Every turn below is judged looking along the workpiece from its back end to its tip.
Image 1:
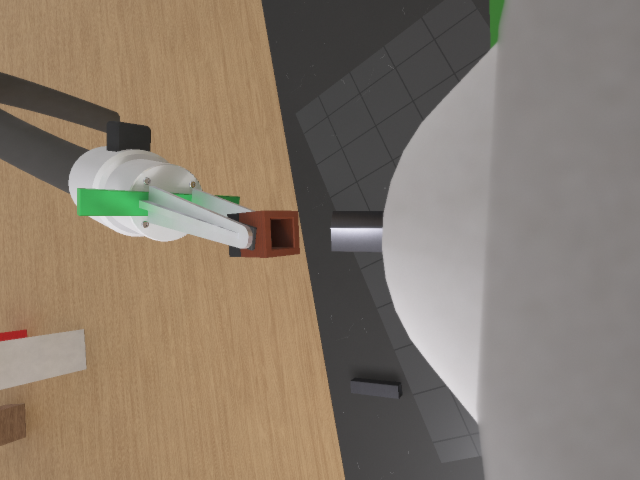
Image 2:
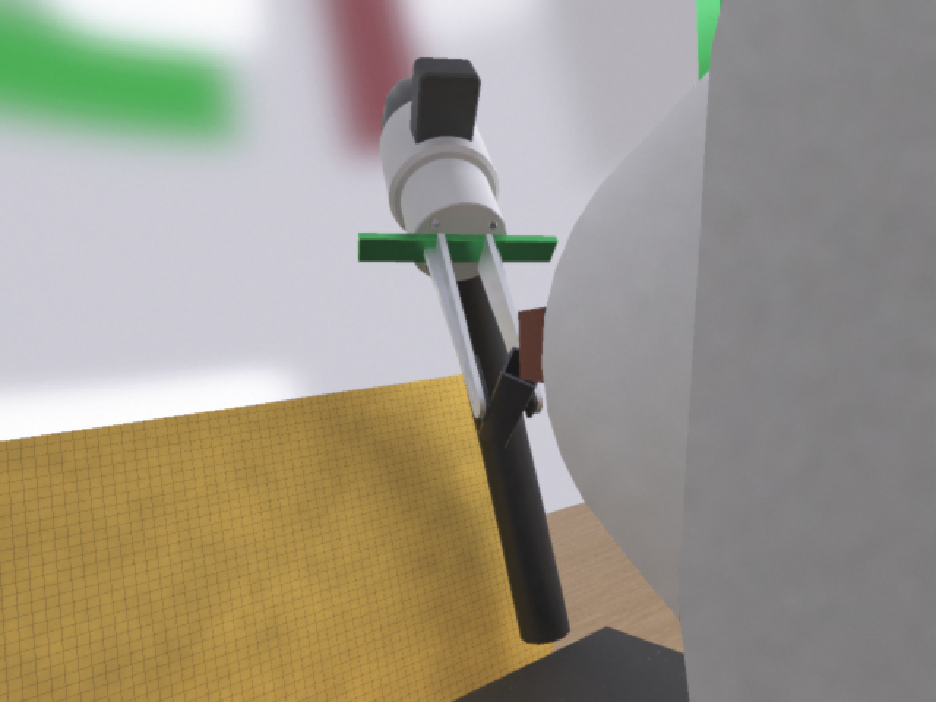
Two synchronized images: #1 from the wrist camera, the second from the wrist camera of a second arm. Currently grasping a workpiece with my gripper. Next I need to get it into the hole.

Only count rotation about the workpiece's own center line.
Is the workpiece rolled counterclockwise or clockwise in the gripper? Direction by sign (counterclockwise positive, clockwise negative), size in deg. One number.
33
